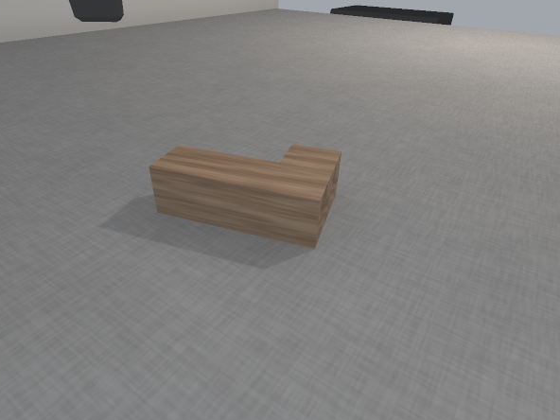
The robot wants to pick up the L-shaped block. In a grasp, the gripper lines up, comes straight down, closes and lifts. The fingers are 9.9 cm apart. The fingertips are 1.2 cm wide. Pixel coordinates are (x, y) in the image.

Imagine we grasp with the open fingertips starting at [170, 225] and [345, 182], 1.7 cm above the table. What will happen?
It slips out as the fingers close.
